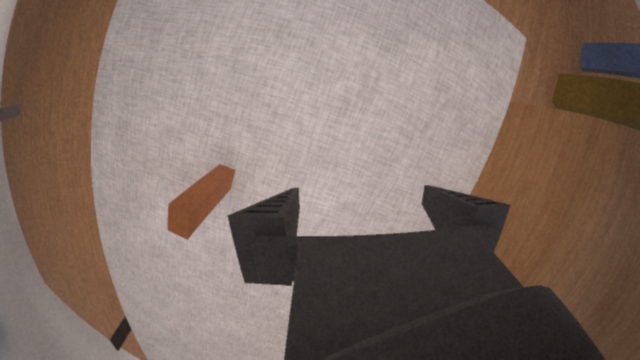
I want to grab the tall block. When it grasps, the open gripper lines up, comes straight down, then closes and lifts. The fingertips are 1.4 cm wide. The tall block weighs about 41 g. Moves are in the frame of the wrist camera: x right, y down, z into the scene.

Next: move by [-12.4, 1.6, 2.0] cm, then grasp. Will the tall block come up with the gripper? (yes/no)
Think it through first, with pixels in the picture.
Open fingertips: [159, 211] and [243, 214]
Their height above the table: 7.9 cm
Way in: clear.
The fingers overlap it by 2.0 cm from their tips.
Width at the pads: 2.6 cm
Once gripped, the pads press on it head-on.
Weight: about 41 g
Center of mass: [205, 195], 0.3 cm horizontally from the middle of where it's gripped
The pads can hold that.
Answer: yes

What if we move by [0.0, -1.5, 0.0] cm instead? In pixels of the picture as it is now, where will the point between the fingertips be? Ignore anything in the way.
[364, 173]
